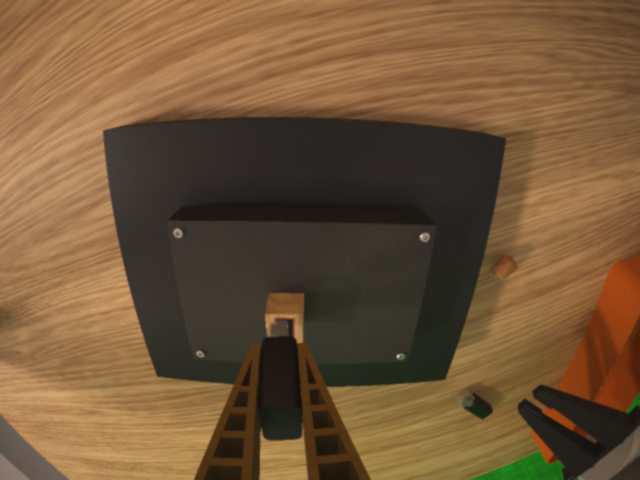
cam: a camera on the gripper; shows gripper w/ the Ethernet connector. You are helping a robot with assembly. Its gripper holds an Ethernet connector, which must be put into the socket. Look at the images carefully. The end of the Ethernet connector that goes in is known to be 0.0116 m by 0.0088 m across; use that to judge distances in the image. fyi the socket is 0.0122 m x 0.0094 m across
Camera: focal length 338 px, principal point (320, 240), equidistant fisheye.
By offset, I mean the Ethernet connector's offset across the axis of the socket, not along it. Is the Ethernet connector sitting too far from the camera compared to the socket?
No
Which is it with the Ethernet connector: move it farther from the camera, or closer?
Move it farther from the camera, 4.9 mm.
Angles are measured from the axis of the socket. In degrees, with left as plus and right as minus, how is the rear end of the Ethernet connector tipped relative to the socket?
-3°
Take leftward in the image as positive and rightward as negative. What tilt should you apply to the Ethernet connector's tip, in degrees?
-3°
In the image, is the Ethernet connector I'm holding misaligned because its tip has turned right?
No
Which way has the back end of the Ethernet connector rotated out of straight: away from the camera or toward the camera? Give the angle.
Toward the camera, 4°
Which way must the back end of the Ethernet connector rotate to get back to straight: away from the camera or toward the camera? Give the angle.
Away from the camera, 4°
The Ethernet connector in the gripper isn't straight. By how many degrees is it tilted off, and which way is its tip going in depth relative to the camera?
4°, tip away from the camera
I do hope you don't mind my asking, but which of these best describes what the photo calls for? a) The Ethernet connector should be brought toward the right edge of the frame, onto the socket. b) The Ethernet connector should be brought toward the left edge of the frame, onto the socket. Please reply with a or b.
a
